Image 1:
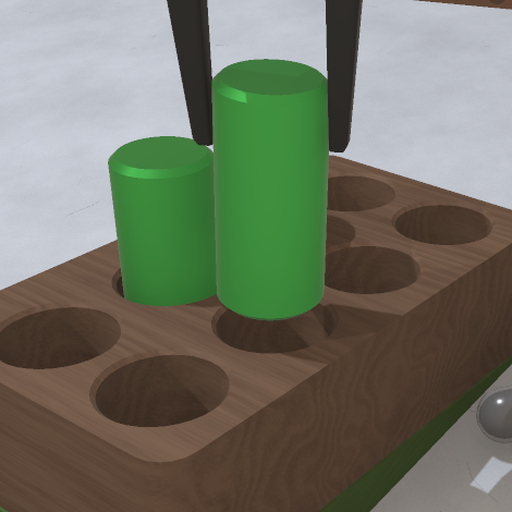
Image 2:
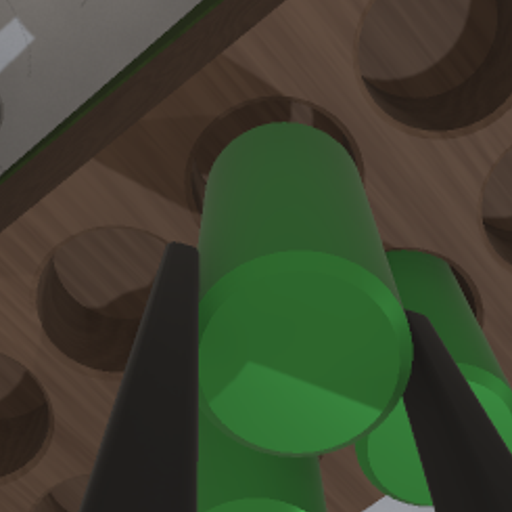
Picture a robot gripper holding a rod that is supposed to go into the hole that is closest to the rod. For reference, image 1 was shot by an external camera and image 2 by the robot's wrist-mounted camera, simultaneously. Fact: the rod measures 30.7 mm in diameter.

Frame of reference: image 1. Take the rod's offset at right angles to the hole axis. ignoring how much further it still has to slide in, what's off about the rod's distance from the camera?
it's too close

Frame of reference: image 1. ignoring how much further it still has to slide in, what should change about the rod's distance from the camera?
make it farther

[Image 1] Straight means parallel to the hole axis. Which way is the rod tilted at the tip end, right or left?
Left

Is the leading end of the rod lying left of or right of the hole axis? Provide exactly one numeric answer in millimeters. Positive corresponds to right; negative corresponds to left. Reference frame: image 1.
-1

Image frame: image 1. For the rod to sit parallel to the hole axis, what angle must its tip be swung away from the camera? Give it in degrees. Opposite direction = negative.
-3

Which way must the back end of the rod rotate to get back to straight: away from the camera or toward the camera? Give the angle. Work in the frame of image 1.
Away from the camera, 3°
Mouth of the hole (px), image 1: [275, 319]
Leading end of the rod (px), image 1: [270, 295]
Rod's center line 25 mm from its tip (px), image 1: [271, 219]
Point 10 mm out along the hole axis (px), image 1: [274, 290]
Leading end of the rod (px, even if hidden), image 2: [283, 195]
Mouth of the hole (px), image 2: [275, 182]
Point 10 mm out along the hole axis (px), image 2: [278, 201]
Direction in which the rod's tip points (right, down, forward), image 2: [-0.01, -0.29, 0.96]
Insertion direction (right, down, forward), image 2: [-0.05, -0.33, 0.94]
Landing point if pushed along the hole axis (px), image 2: [280, 178]
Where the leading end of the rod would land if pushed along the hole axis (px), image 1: [272, 321]
